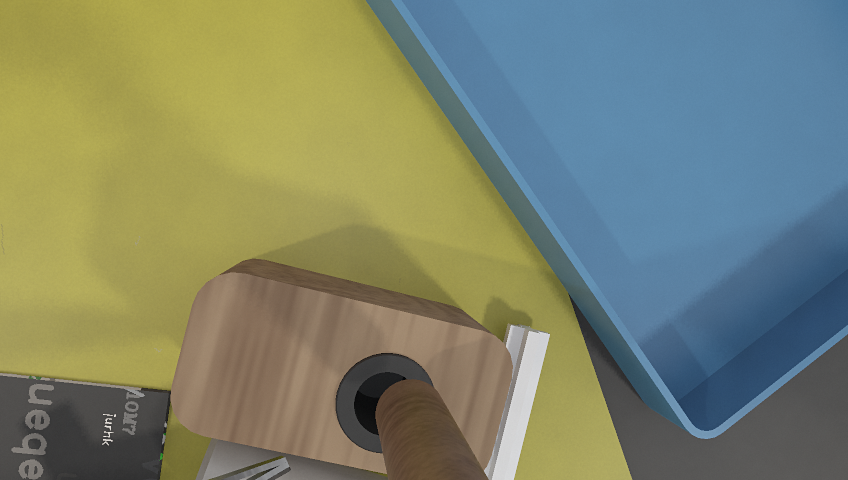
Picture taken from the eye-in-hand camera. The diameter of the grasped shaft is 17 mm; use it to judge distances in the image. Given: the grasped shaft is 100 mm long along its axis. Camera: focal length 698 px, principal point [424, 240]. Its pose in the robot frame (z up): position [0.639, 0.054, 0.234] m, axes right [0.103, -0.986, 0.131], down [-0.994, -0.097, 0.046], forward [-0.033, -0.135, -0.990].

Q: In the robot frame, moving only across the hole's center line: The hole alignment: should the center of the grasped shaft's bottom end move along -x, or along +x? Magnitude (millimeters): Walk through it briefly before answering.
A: Move right ≈ -5.0 mm, along [0.40, -0.92, 0.00]
Move farther from the camera ≈ 0.8 mm, along [-0.92, -0.40, 0.00]
x: -5.0 × 0.4 + 0.8 × -0.92 = -2.7 mm
Final answer: -x, 2.7 mm
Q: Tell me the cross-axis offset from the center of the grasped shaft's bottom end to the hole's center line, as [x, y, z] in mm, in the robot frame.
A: [-2.7, 4.3, 0.0]
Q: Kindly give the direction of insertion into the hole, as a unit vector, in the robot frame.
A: [0.00, 0.00, -1.00]
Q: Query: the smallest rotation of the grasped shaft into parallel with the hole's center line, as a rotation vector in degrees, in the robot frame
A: [0, 0, 0]
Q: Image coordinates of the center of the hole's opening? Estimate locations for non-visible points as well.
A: [386, 404]
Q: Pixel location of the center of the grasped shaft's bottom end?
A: [410, 413]
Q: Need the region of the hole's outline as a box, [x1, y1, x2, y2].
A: [354, 372, 418, 435]
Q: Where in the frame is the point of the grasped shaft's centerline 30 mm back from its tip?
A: [427, 457]
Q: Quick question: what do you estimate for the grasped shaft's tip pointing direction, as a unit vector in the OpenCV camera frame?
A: [-0.13, -0.05, 0.99]
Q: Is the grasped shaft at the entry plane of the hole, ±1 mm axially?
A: No
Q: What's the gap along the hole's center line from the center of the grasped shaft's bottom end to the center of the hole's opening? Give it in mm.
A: 17.1 mm
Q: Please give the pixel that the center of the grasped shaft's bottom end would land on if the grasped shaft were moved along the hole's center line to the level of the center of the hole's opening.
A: [403, 395]
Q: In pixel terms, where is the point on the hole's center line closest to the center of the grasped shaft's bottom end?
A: [391, 423]
